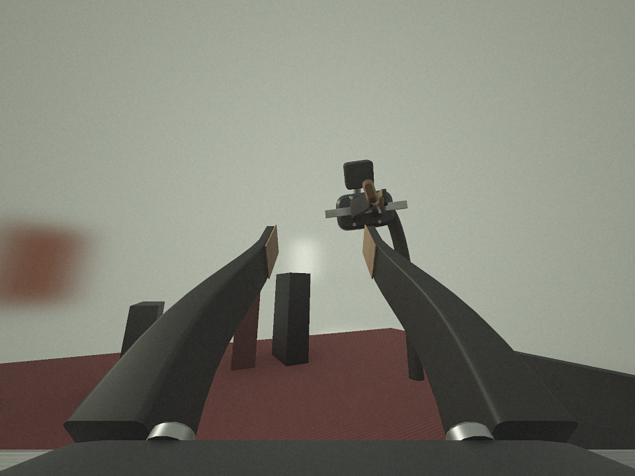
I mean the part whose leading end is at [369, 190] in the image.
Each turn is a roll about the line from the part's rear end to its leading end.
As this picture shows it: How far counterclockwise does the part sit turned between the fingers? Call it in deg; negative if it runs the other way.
+11.9
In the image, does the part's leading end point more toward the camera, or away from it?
toward
